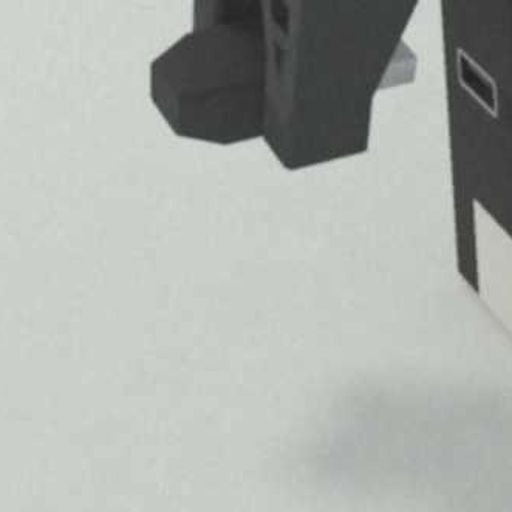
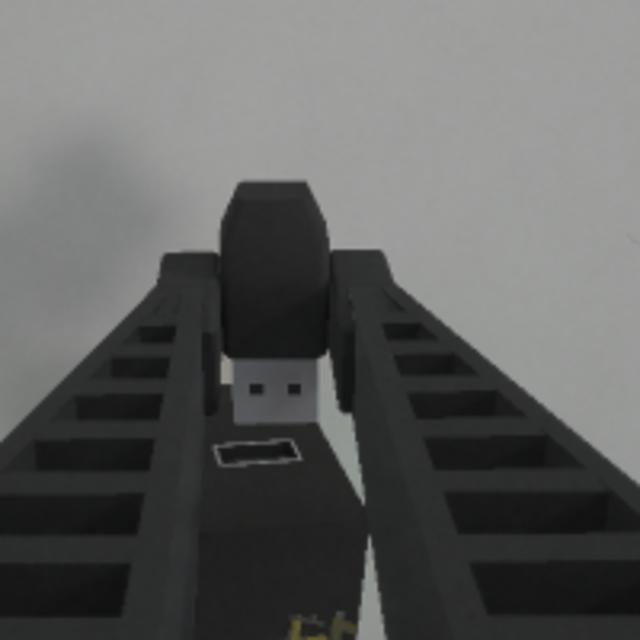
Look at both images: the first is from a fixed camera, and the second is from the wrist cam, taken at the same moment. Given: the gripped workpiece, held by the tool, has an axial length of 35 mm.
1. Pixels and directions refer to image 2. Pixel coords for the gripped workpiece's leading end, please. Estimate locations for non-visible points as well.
(275, 414)

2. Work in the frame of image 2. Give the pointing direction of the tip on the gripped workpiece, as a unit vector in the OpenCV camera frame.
[0.02, 0.95, 0.31]

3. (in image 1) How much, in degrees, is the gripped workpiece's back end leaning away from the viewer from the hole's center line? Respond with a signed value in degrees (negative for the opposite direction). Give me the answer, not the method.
-6

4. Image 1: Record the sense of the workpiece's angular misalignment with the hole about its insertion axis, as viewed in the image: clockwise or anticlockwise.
clockwise

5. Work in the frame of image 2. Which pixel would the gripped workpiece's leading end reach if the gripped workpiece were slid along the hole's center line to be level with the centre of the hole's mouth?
(269, 488)

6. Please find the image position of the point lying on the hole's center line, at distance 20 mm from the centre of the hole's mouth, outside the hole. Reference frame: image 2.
(266, 335)

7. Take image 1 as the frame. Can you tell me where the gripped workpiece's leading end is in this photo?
(396, 45)

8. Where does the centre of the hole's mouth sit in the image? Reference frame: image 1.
(477, 82)

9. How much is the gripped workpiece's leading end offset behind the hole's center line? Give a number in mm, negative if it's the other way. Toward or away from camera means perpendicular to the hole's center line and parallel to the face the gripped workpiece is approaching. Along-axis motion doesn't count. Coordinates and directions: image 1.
-4.6

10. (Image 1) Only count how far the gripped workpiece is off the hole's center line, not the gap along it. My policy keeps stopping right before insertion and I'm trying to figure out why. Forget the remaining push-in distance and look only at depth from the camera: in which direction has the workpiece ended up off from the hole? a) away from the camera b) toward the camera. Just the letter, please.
b

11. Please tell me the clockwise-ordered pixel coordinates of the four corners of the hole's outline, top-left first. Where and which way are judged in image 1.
(459, 51), (494, 84), (495, 114), (461, 80)

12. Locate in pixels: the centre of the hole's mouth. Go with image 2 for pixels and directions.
(257, 452)

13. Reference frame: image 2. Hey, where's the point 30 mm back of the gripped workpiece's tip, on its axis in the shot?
(273, 223)

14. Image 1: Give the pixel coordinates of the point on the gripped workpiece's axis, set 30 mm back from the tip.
(198, 91)

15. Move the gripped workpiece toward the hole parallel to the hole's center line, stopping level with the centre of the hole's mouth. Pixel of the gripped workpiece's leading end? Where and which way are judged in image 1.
(475, 26)

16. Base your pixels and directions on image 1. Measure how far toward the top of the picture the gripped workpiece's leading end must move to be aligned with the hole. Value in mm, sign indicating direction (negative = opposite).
-7.7

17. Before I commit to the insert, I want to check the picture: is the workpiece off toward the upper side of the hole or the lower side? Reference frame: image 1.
It's off toward the upper side in the picture.

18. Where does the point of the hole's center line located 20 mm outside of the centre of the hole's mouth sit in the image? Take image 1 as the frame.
(347, 113)

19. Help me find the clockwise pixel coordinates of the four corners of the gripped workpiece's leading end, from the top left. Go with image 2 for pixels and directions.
(233, 405), (315, 405), (318, 424), (233, 424)

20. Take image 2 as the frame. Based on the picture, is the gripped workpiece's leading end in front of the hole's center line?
Yes
